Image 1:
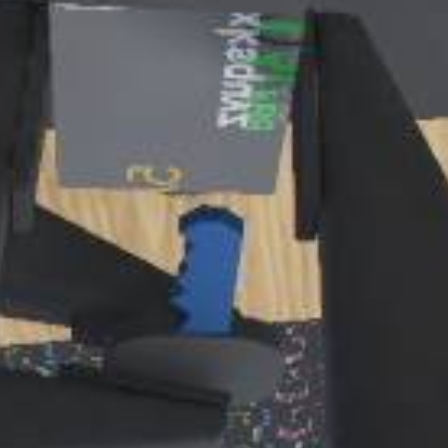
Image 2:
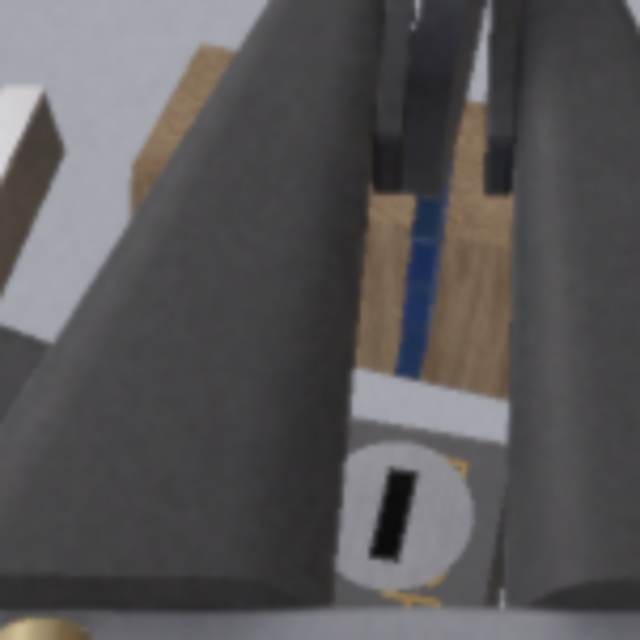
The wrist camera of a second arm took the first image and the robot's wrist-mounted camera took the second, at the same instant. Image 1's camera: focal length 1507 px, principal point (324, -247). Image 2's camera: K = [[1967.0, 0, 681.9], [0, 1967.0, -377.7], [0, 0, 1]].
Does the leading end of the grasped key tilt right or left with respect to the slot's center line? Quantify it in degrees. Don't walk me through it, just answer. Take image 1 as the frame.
0°
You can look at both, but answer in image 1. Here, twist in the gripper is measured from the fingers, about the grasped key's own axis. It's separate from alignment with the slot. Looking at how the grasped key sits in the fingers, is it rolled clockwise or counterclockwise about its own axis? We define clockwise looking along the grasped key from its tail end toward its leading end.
Clockwise
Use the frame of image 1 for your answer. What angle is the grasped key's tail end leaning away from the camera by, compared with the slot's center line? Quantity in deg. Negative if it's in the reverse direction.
0
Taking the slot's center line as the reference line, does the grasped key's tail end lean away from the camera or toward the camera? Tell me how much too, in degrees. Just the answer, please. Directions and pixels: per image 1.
0°
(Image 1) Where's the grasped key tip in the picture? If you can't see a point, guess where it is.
(210, 213)
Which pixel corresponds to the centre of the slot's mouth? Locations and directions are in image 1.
(184, 136)
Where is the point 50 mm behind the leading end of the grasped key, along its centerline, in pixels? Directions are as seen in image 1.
(192, 381)
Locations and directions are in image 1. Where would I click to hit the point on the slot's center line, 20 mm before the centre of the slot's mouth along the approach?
(177, 222)
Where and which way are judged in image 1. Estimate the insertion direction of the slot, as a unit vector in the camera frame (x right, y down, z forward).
[0.11, -0.69, -0.72]
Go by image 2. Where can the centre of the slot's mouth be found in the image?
(393, 514)
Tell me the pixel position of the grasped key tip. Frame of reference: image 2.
(411, 363)
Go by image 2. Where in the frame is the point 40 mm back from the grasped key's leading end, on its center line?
(452, 36)
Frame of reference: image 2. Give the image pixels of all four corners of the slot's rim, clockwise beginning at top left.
(388, 466), (419, 472), (399, 563), (367, 558)
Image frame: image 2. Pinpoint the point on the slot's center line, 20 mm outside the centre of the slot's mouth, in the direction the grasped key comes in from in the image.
(411, 378)
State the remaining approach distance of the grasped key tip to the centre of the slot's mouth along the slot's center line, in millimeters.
16.6 mm
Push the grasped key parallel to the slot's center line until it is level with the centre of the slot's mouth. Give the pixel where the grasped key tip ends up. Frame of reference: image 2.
(397, 475)
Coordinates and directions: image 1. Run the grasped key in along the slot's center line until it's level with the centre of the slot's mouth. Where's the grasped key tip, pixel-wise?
(219, 141)
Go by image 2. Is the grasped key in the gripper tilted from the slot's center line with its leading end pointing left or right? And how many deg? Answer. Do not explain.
0°
